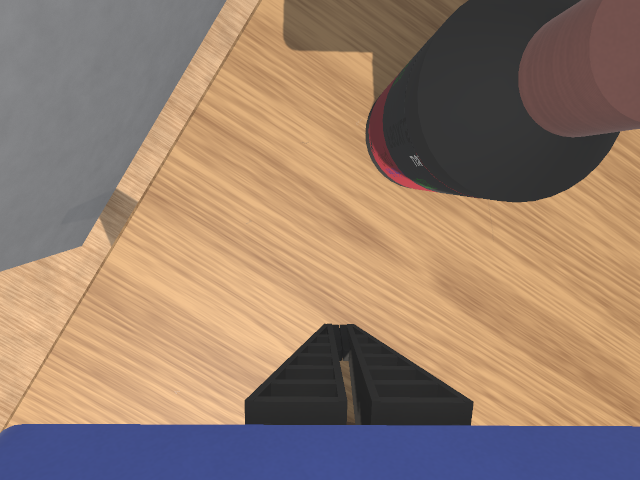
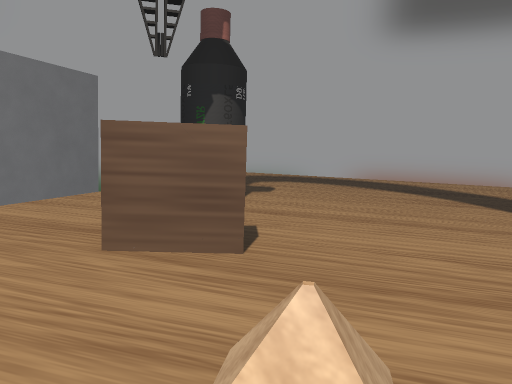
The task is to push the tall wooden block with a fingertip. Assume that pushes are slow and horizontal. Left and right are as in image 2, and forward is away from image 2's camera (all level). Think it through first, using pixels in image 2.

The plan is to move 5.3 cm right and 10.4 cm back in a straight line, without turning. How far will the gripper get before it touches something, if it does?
Path of the gripper's tip: [160, 56] to [218, 14]
Height above the table: 11.4 cm to 11.4 cm
Nothing is in the way.
Answer: All the way
